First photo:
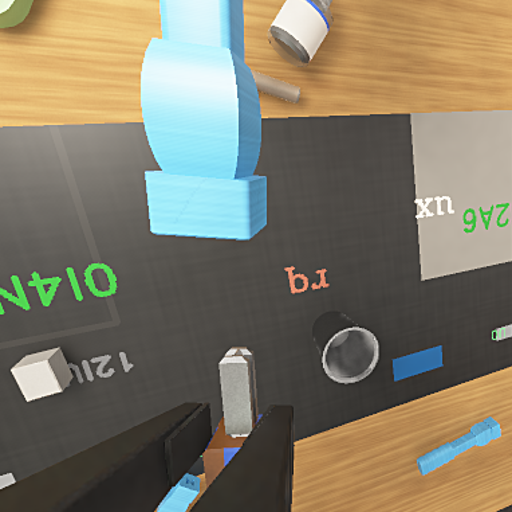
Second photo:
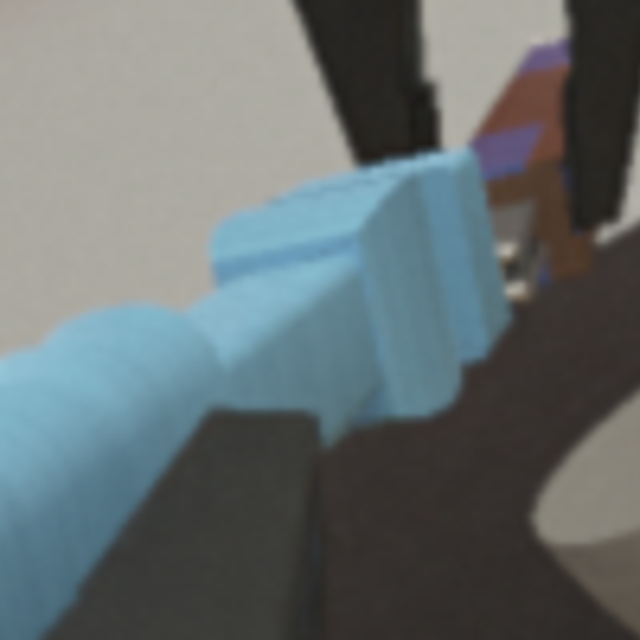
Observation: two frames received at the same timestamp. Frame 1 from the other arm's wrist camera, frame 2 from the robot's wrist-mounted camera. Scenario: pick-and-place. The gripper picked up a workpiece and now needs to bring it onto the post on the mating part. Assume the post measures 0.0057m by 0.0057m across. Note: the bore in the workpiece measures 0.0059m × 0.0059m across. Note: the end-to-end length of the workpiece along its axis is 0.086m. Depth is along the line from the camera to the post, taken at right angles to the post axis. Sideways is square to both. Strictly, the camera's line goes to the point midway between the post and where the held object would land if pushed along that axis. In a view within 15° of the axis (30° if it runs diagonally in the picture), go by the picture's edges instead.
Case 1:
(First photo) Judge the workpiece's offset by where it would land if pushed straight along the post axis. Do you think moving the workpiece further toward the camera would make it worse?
Yes

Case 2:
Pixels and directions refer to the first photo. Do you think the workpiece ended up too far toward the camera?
Yes

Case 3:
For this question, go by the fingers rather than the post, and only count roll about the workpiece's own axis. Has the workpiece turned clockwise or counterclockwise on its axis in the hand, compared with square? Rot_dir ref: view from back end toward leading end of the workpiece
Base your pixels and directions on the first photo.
Counterclockwise

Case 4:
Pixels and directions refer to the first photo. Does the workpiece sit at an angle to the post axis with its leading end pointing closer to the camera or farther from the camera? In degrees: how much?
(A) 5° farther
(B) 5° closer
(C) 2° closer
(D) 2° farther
A

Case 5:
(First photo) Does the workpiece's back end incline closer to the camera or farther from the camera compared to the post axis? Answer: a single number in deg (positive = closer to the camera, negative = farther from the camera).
5

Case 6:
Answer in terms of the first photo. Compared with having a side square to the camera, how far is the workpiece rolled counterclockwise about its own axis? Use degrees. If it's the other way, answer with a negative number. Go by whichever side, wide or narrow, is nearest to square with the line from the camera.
-17
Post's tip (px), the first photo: (236, 351)
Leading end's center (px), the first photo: (215, 228)
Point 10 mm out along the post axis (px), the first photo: (232, 307)
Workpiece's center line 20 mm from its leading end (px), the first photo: (209, 100)
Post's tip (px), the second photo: (493, 281)
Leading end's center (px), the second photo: (404, 254)
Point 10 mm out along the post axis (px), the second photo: (479, 312)
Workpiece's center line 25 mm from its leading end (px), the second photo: (309, 333)
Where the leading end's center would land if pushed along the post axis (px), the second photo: (454, 177)
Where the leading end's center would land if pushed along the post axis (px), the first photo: (228, 374)
